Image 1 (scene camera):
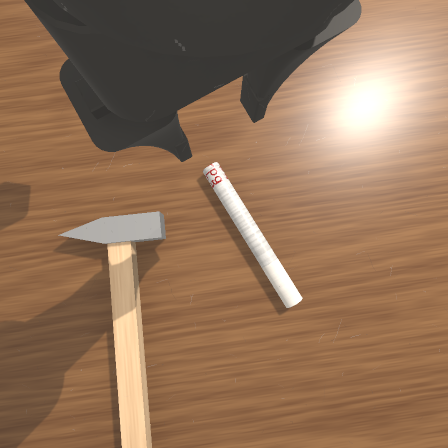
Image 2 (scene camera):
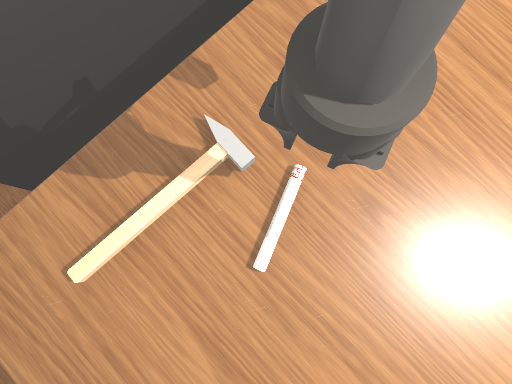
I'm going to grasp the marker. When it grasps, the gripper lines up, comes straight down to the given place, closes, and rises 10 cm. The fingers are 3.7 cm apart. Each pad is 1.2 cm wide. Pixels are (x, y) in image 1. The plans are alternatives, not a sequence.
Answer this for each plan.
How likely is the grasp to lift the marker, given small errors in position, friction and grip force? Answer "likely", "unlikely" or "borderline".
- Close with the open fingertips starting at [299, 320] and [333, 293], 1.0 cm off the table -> unlikely
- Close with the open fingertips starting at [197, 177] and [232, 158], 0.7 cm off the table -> likely
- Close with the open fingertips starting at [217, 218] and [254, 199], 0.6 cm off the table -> likely
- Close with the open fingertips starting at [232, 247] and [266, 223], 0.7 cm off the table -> likely
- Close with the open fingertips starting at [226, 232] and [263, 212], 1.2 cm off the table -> borderline
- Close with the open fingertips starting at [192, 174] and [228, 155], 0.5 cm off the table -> likely
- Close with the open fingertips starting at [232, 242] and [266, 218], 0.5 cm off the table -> likely
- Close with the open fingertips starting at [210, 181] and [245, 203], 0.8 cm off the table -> unlikely
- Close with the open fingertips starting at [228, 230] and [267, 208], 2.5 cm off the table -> unlikely
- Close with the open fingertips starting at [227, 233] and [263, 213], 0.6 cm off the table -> likely
